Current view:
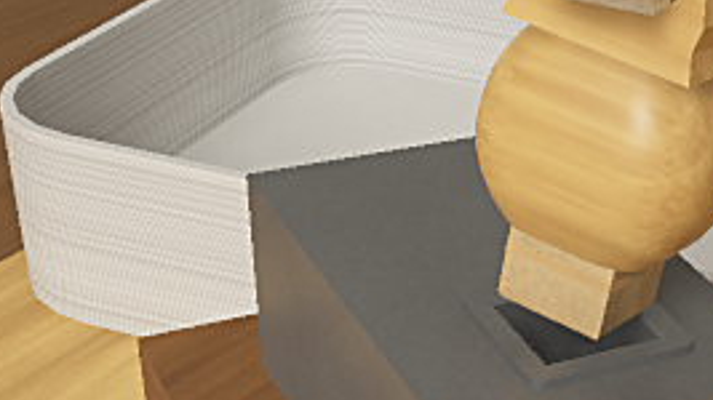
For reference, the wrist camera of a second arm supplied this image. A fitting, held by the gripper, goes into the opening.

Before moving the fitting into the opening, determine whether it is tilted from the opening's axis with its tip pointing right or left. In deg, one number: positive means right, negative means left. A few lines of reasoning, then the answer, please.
Tip at (576, 301)
20 mm back along its center line: (617, 122)
If it were straight, that would be at (583, 123)
The difference has a component of 34.3 px right
At about 10.31 px/mm, that's 34.3 / 10.31 = 3.3 mm
Its upper end leans asin(3.3 / 20) = 9° that way, so its tip points left
Answer: -9
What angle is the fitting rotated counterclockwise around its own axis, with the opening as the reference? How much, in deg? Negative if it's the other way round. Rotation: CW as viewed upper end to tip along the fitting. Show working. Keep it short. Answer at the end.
Across its tip, its midline runs from (530, 280) to (623, 322)
Matched to the opening, that would run from (552, 275) to (602, 328)
So it's rolled about 32° counterclockwise
Answer: 32
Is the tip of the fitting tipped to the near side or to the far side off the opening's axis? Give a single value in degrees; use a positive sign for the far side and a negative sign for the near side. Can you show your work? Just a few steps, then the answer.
If it were straight, the fitting would be seen about 60° from end-on
It's seen about 64° from end-on
Its upper end leans 64 - 60 = 4° to the far side, so its tip points to the near side
Answer: -4
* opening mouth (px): (576, 318)
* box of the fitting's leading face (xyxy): [501, 265, 649, 339]
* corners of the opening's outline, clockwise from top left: (493, 301), (602, 278), (660, 335), (548, 362)
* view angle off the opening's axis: 59 deg
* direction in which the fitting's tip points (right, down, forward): [-0.24, 0.85, 0.47]
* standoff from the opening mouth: 2.0 mm
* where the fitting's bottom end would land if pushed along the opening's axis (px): (576, 317)
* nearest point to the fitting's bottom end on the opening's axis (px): (577, 301)
